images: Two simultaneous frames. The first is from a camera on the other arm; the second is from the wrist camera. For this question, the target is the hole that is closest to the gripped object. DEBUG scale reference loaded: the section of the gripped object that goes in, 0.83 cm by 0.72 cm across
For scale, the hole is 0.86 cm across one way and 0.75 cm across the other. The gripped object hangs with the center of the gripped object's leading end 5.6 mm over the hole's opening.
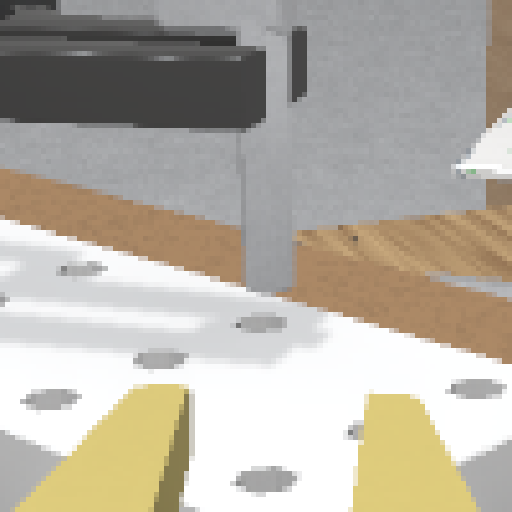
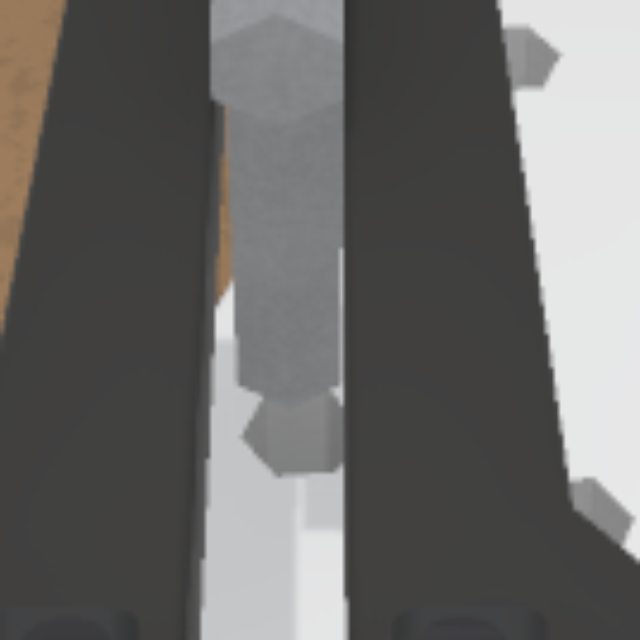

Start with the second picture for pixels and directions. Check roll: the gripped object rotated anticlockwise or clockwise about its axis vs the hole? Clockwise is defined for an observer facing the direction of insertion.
anticlockwise

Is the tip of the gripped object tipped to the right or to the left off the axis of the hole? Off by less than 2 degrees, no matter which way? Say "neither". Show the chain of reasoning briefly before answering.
Tip at (290, 365)
30 mm back along its center line: (284, 47)
If it were straight, that would be at (284, 47)
The difference has a component of 0.0 px to the left
At about 16.34 px/mm, that's 0.0 / 16.34 = 0.0 mm
Its back end leans asin(0.0 / 30) = 0° that way
=> neither

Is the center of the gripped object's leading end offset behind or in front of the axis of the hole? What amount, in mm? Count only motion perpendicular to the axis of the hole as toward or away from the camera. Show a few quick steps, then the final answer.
The second picture: tip at (290, 365), hole at (301, 431)
The first picture: tip at (269, 286), hole at (260, 323)
Let g be the gap along the axis, d the offset away from the second picture's camera, and s the offset to the right in the second picture
s ≈ -0.7 mm
In the second picture it looks 4.5 mm out along the axis: 0.62 g + 0.78 d = 4.5
In the first picture it looks 5.4 mm out along the axis: 0.94 g - 0.12 d - 0.31 s = 5.4
Solving: g = 5.7 mm, d = 1.3 mm
=> 1.3 mm behind
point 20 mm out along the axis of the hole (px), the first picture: (256, 194)
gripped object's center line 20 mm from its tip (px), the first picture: (264, 156)
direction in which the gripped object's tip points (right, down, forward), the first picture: [0.01, 0.92, 0.38]
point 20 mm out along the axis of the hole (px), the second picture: (298, 236)
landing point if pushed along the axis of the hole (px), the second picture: (291, 417)
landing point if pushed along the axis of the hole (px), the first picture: (270, 322)
